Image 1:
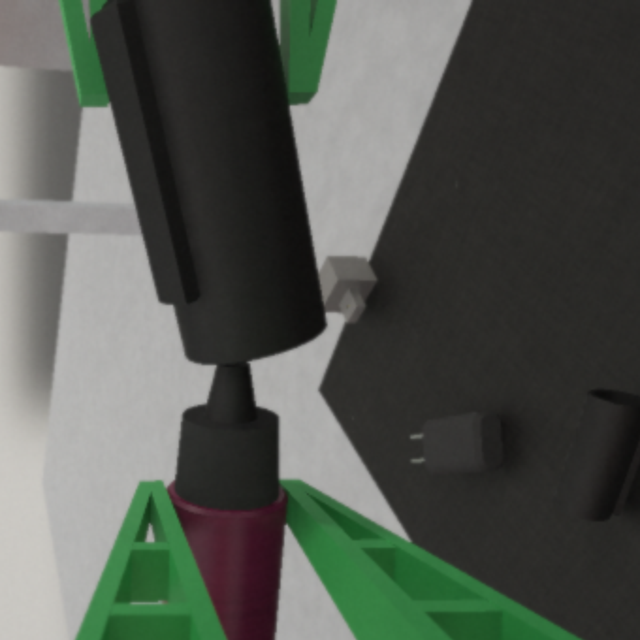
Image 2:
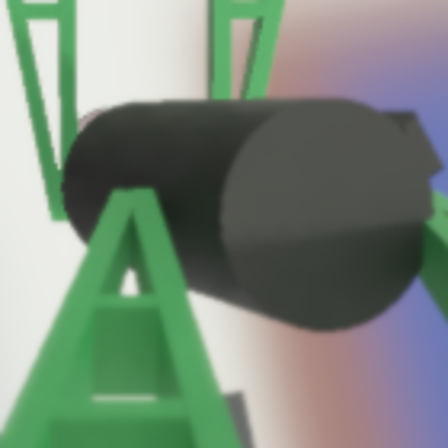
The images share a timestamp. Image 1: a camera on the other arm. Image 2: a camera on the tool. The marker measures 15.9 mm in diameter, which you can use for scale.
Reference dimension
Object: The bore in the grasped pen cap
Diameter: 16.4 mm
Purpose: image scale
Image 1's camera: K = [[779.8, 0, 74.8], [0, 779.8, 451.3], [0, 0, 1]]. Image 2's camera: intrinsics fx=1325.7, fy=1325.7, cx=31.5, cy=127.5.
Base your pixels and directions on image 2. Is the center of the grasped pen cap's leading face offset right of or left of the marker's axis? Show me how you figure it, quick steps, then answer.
Leading end at (141, 184), marker at (159, 193)
Gap along the axis ≈ 3.6 mm
Pushed straight on, it lands at (138, 182)
Its miss has a component of 21.0 px left
Scale that way ≈ 8.23 px/mm
Offset = 21.0 / 8.23 = 2.6 mm
=> Left
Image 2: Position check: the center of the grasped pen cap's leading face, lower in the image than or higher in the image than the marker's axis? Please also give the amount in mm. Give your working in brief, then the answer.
Leading end at (141, 184), marker at (159, 193)
Gap along the axis ≈ 3.6 mm
Pushed straight on, it lands at (138, 182)
Its miss has a component of 11.0 px up in the image
Scale that way ≈ 8.22 px/mm
Offset = 11.0 / 8.22 = 1.3 mm
=> Higher, 1.3 mm
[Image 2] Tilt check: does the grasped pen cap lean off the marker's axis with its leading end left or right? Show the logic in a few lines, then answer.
Leading end at (141, 184)
30 mm back along its center line: (248, 202)
If it were straight, that would be at (168, 207)
The difference has a component of 81.7 px right
At about 10.35 px/mm, that's 81.7 / 10.35 = 7.9 mm
Its back end leans asin(7.9 / 30) = 15° that way, so its leading end points left
=> Left
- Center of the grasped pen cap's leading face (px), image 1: (254, 340)
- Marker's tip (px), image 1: (233, 363)
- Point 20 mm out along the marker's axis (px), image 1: (241, 220)
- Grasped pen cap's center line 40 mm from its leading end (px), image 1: (192, 37)
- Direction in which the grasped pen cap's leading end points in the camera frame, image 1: [0.27, 0.90, 0.33]
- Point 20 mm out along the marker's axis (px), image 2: (178, 208)
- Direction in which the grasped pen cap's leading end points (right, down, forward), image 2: [-0.27, -0.01, 0.96]
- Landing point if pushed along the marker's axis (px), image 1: (253, 365)
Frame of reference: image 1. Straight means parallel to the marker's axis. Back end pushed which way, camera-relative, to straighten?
Away from the camera.
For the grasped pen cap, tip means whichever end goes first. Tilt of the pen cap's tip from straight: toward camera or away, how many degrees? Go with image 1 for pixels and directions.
Away, 4°
